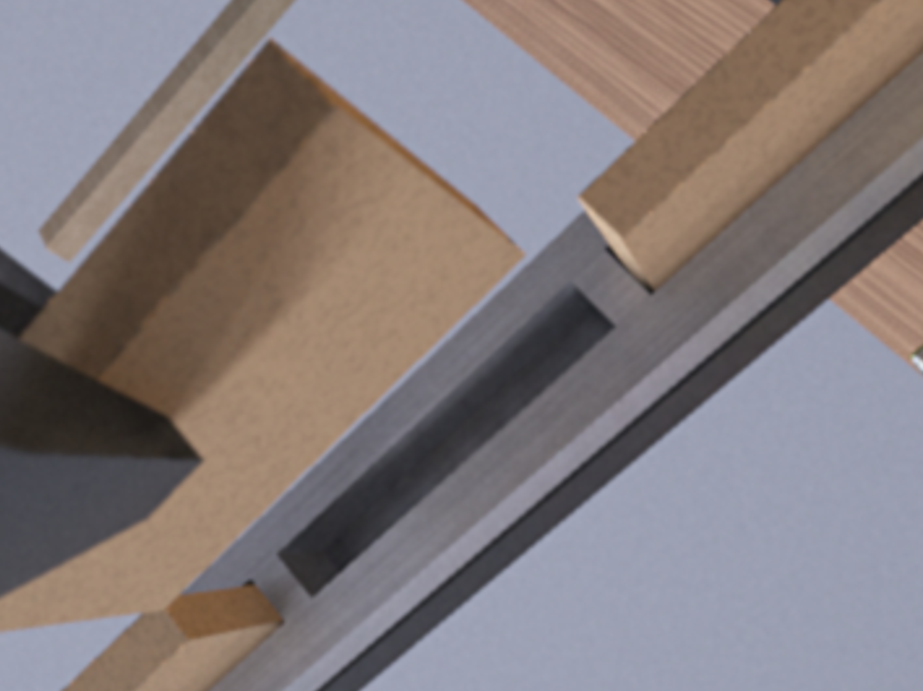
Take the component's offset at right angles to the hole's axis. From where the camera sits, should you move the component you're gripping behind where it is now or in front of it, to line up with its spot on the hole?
In front

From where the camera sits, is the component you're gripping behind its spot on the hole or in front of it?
Behind

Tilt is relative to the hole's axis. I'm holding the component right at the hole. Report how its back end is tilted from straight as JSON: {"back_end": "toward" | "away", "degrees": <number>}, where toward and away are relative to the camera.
{"back_end": "away", "degrees": 2}
